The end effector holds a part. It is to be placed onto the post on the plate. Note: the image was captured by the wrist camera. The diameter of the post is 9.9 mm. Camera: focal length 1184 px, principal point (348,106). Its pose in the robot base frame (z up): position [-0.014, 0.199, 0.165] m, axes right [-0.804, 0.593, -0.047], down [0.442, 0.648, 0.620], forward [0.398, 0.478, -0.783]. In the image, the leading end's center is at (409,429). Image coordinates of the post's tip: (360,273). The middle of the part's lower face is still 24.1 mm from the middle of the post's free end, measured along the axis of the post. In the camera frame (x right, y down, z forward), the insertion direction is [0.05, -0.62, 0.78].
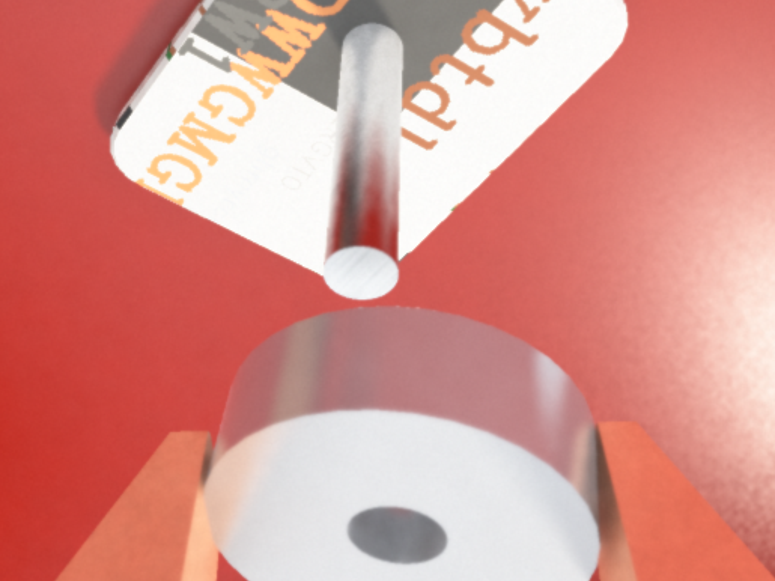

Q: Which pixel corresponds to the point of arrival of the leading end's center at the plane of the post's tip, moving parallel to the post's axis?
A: (410,277)
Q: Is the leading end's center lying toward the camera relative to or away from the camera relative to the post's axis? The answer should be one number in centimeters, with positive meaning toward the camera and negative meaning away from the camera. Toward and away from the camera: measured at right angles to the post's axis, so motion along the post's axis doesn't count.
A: -0.04
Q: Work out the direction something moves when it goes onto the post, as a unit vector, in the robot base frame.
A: [0.00, 0.00, -1.00]
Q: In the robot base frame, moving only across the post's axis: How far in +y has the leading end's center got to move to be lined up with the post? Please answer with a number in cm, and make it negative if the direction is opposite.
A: -0.42
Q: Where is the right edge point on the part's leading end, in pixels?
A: (593,450)
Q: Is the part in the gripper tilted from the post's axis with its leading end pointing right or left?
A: right
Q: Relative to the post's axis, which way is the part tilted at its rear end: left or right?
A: left
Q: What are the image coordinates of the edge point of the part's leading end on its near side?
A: (415,305)
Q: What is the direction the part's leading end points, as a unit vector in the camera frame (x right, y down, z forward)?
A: [0.13, -0.62, 0.78]
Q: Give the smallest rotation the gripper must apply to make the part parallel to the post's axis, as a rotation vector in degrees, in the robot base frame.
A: [-3, -4, 0]
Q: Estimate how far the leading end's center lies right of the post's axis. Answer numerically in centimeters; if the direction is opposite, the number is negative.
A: 0.65
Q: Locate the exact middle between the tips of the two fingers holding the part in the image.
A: (402,461)
